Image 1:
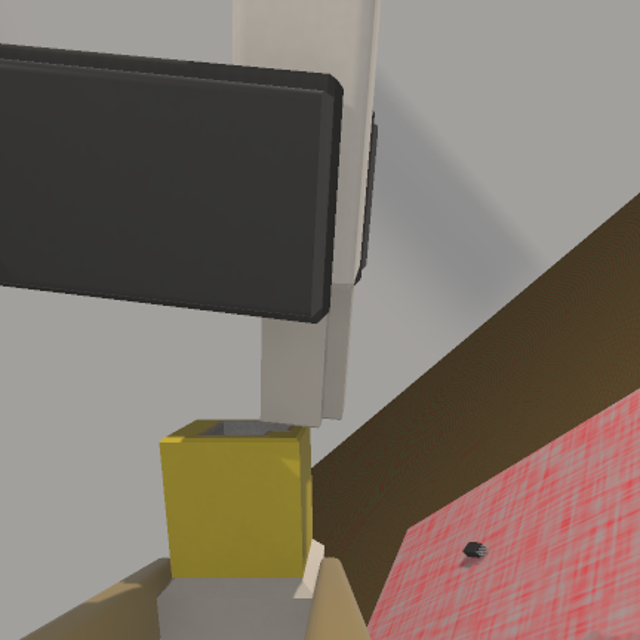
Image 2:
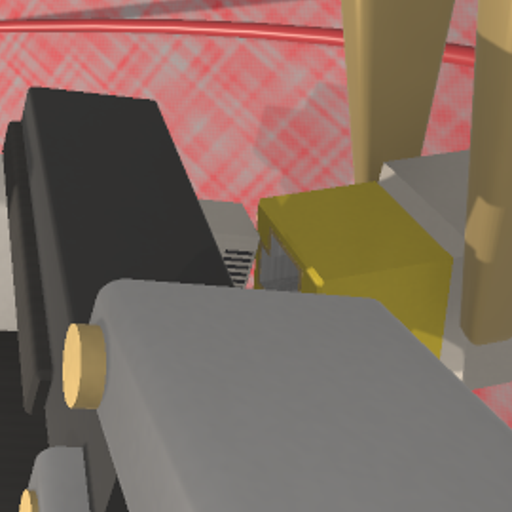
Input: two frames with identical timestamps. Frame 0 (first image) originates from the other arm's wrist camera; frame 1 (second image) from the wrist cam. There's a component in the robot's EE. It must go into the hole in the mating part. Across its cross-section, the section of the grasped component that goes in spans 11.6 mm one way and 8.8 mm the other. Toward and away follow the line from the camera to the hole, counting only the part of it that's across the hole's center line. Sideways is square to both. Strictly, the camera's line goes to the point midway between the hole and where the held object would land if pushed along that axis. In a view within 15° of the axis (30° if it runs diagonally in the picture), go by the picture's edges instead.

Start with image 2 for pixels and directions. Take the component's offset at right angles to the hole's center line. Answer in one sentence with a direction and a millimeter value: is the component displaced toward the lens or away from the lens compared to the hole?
It is displaced 5 mm away from the lens.

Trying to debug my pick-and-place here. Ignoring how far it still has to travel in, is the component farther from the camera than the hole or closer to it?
Farther

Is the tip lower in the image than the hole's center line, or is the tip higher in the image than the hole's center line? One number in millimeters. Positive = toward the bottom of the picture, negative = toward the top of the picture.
-5

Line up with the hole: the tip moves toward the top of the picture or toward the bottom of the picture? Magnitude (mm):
5 mm down

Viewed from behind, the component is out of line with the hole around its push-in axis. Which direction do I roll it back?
Counterclockwise

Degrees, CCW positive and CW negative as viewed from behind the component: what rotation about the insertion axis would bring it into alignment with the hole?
1.8°

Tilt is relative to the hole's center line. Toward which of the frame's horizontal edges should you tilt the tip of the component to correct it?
Toward the top edge

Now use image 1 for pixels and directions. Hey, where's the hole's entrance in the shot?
(241, 427)

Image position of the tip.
(296, 409)

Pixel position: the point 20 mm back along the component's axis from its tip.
(304, 221)

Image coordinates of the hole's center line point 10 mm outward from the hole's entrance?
(236, 340)

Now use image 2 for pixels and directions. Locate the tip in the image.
(240, 259)

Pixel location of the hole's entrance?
(282, 295)

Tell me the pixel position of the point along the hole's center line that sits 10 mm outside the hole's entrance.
(201, 309)

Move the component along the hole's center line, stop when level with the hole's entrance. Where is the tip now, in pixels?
(257, 257)

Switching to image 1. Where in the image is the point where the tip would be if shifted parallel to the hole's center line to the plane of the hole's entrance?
(297, 428)

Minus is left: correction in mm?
-7 mm

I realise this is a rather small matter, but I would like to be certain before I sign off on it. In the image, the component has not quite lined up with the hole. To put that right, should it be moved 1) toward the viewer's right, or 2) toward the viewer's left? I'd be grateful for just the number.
2
